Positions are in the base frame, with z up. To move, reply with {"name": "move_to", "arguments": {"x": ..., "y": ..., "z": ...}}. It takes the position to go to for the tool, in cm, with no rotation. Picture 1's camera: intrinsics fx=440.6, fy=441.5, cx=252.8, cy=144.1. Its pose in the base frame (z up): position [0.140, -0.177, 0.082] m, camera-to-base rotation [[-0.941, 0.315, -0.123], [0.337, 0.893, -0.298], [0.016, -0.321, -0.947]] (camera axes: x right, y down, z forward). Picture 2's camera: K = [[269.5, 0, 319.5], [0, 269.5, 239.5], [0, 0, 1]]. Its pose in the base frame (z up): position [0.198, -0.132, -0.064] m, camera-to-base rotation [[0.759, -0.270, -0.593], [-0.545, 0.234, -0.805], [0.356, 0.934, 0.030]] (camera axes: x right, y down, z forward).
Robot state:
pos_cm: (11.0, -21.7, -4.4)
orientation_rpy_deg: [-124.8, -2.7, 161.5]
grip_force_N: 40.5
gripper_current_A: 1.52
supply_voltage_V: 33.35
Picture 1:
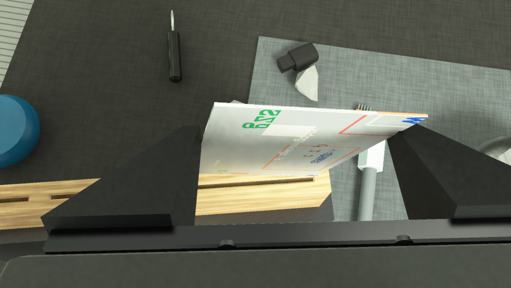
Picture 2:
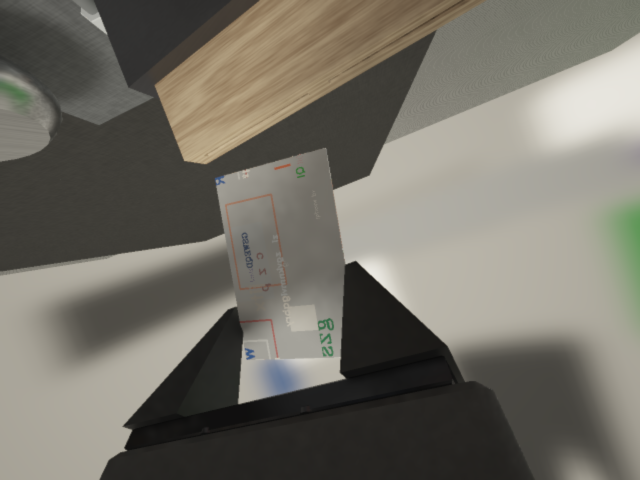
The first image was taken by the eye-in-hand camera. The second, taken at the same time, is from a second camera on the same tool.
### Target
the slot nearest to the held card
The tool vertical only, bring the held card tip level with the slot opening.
{"name": "move_to", "arguments": {"x": 11.0, "y": -21.7, "z": -6.1}}
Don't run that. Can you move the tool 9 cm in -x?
{"name": "move_to", "arguments": {"x": 2.0, "y": -21.7, "z": -4.4}}
